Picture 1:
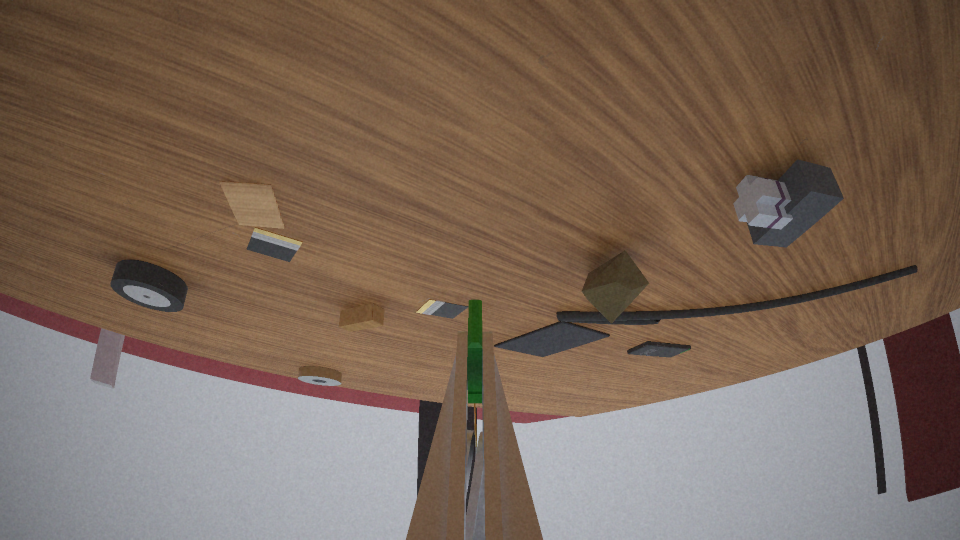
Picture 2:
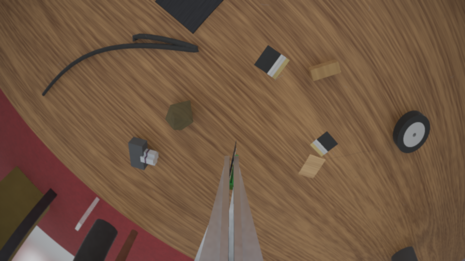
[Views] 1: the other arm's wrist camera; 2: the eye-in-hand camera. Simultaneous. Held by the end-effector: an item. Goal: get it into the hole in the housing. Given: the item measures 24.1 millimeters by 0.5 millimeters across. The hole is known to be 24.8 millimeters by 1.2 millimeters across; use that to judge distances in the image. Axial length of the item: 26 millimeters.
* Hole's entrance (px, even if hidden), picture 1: (474, 377)
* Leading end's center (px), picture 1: (475, 418)
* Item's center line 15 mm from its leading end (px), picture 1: (475, 440)
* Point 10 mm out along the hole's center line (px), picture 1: (474, 394)
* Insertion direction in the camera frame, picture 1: [0.01, -0.87, -0.49]
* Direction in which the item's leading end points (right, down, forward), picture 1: [0.01, -0.87, -0.49]
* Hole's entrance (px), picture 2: (233, 169)
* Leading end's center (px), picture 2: (232, 166)
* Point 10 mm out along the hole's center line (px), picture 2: (233, 166)
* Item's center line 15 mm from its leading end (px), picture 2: (232, 160)
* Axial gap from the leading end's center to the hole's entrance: 21 mm
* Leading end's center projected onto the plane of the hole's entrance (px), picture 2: (232, 172)
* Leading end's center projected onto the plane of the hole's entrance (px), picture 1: (475, 382)
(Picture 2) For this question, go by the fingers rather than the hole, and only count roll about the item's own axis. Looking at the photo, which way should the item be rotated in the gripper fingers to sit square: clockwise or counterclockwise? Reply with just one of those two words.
counterclockwise
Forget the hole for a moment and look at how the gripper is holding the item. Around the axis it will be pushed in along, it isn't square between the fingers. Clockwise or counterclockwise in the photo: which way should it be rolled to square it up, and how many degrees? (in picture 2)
counterclockwise, 11 degrees
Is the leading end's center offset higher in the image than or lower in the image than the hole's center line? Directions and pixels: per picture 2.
Lower
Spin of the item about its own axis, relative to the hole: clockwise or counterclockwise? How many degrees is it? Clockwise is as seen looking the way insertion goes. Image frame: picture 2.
2 degrees clockwise
